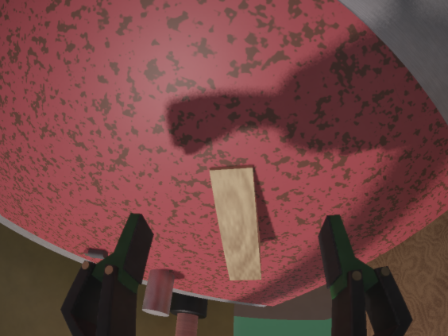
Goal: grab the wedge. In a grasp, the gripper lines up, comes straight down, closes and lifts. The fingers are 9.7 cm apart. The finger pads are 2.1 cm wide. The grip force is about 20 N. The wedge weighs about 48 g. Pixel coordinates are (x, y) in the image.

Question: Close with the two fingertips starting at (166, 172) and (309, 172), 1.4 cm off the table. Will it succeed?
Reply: No.
